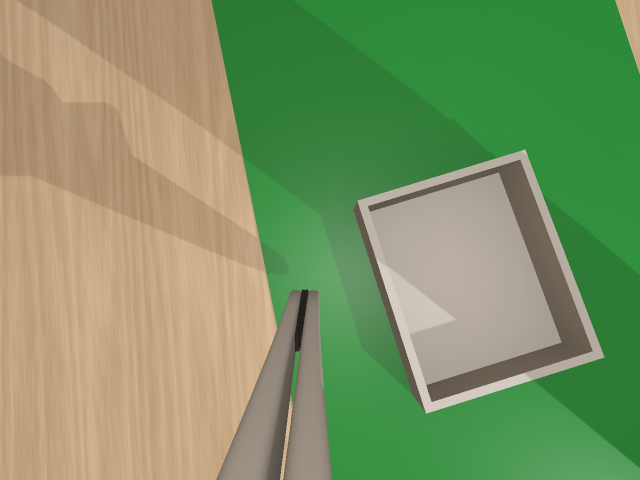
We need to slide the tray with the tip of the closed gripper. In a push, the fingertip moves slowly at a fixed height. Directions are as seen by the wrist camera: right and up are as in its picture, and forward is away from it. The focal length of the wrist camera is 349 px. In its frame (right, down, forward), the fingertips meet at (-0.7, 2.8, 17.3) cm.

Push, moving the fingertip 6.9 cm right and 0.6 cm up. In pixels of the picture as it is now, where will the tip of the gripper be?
(445, 283)

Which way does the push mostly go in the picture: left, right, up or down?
right

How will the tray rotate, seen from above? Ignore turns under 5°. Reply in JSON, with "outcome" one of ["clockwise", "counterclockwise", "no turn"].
{"outcome": "no turn"}

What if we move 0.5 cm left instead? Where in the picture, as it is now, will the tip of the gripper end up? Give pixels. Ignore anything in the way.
(294, 295)

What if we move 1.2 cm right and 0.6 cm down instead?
(329, 308)

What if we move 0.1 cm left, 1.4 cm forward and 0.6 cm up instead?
(304, 279)

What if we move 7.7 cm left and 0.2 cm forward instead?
(151, 295)
